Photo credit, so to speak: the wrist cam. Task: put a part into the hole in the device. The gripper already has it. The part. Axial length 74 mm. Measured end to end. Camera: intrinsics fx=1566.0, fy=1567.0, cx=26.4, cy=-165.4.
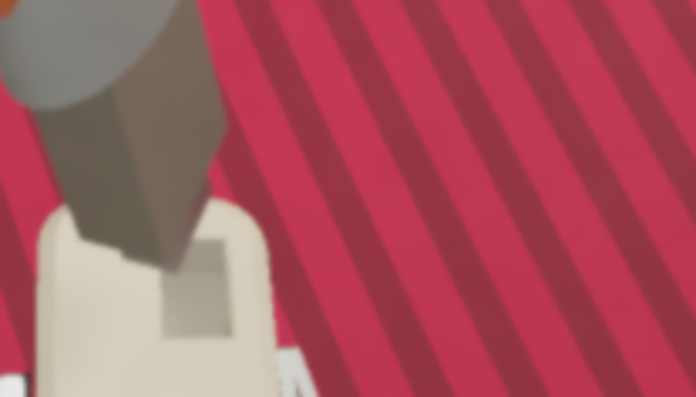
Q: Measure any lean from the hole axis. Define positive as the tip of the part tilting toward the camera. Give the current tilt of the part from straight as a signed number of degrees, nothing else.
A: 3
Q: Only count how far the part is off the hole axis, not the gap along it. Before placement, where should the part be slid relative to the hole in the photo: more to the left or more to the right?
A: It should be slid more to the right.
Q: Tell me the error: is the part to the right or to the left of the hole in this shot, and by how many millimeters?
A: To the left, 4.3 millimeters
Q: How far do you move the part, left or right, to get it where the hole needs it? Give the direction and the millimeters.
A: 4.3 mm right
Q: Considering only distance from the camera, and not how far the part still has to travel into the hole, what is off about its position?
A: It is too close to the camera
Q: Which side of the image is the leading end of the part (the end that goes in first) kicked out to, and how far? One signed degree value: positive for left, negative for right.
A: -14°
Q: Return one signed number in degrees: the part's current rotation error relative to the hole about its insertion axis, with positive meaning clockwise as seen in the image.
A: 25
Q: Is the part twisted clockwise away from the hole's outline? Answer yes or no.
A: Yes
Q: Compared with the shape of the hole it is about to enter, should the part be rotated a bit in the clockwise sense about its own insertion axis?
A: No
